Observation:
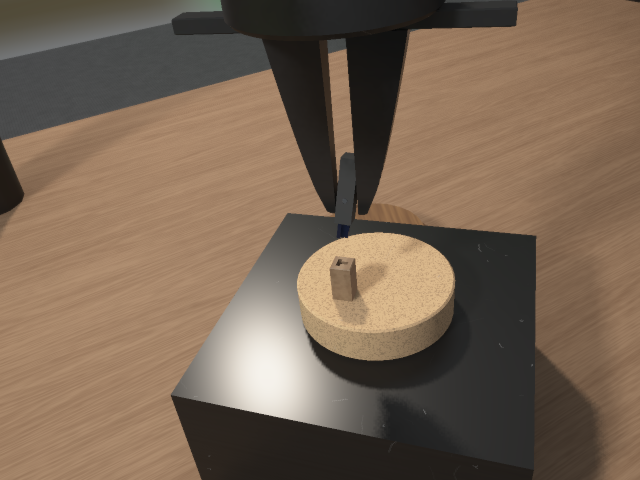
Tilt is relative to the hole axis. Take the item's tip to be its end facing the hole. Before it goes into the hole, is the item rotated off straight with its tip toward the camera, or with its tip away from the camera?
It's rotated with its tip toward the camera.

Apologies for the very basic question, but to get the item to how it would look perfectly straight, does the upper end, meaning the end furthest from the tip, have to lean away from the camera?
No

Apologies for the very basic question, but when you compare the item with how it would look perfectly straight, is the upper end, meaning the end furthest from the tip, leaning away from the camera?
Yes

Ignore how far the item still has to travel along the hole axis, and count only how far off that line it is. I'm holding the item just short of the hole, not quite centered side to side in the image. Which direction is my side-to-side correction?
Leftward.

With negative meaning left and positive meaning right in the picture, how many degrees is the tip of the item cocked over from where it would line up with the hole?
-10°

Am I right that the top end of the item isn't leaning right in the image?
No
